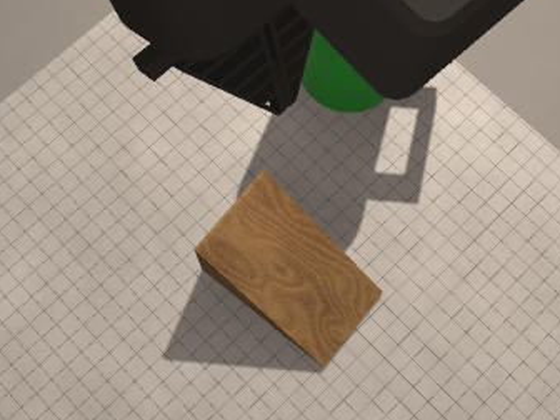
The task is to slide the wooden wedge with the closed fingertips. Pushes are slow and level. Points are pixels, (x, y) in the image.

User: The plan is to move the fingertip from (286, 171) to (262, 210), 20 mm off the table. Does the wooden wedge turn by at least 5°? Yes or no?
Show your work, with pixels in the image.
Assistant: In the image, it goes mostly down.
The center of mass is at (274, 260).
The push's line passes left of the center of mass.
Pushing down, left of the center of mass, turns it counterclockwise.
Answer: Yes
